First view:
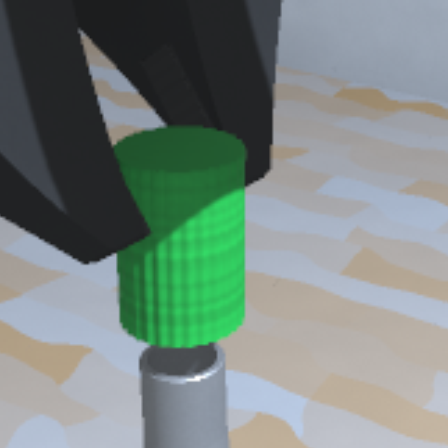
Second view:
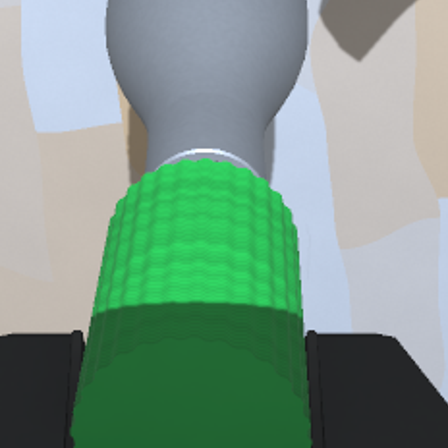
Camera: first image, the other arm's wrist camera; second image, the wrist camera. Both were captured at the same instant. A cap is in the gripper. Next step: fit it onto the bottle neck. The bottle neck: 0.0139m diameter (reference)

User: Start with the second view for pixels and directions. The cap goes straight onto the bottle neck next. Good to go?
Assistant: Yes. It's lined up and straight, so guide it straight on.

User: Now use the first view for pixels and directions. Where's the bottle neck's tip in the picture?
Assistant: (182, 356)

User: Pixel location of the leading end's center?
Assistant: (182, 315)

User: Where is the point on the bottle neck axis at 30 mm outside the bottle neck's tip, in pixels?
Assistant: (175, 188)

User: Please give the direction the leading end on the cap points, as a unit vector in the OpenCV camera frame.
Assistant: [-0.04, 0.93, 0.37]

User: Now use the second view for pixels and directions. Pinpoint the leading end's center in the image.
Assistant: (202, 242)

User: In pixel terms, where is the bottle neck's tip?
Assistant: (205, 205)

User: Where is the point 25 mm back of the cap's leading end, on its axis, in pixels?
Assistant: (192, 406)

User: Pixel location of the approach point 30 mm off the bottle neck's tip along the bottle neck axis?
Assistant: (203, 388)

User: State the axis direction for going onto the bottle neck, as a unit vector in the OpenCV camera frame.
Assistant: [0.01, -0.33, 0.94]

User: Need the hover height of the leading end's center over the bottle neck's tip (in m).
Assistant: 0.008 m

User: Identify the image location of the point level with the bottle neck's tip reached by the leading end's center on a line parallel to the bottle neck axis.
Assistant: (203, 203)

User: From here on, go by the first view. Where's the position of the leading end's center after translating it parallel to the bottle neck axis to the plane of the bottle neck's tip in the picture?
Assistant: (184, 356)
